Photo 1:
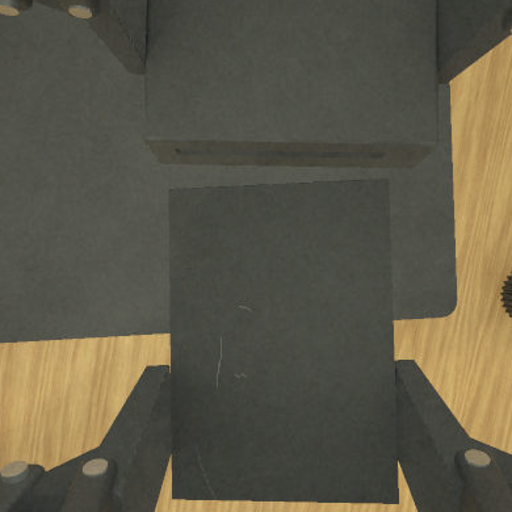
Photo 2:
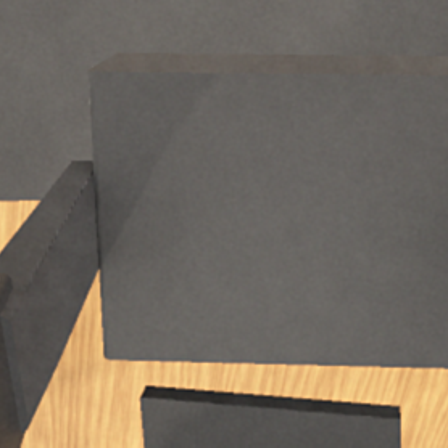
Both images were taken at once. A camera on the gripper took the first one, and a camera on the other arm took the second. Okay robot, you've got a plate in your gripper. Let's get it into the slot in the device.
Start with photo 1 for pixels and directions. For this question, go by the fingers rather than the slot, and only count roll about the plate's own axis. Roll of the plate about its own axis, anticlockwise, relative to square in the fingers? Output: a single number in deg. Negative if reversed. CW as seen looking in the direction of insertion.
7
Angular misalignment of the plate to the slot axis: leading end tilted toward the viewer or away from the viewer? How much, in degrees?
1 degree toward
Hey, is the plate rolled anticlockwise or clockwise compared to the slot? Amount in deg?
7 degrees anticlockwise
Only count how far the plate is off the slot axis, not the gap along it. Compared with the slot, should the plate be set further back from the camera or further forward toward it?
Further back
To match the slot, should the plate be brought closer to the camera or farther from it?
Farther
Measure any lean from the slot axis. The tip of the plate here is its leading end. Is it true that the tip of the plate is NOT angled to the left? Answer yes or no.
no
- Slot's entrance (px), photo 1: (280,153)
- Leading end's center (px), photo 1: (276,185)
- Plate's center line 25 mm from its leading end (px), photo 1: (278,273)
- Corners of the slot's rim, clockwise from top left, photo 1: (175,149), (385,153), (382,158), (178,154)
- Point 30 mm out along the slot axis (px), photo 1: (279,253)
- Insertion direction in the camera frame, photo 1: [0.02, -1.00, 0.06]
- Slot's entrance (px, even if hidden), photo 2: (273,337)
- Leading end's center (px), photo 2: (267,401)
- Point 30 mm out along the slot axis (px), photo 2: (272,443)
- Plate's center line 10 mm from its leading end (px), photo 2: (268,437)
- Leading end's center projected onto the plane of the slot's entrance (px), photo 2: (267,357)
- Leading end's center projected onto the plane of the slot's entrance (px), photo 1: (277,145)
